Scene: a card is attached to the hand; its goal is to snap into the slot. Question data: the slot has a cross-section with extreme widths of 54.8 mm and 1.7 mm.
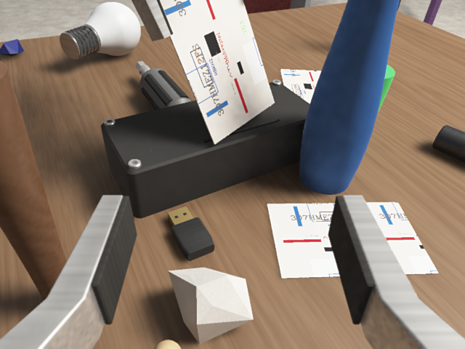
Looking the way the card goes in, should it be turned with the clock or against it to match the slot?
With it
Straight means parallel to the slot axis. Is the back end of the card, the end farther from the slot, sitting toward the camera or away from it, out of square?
Away from it
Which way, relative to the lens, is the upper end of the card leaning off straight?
Away from the lens
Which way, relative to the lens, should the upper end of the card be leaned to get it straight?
Toward the lens
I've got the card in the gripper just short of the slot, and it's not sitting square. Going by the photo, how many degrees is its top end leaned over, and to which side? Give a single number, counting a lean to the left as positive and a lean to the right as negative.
23°
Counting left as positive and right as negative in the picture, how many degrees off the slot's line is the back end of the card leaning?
23°
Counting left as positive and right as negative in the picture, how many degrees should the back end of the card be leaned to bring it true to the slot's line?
-23°
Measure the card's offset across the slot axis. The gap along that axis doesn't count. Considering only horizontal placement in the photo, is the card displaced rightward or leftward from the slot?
It's displaced rightward.
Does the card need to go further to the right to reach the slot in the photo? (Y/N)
N
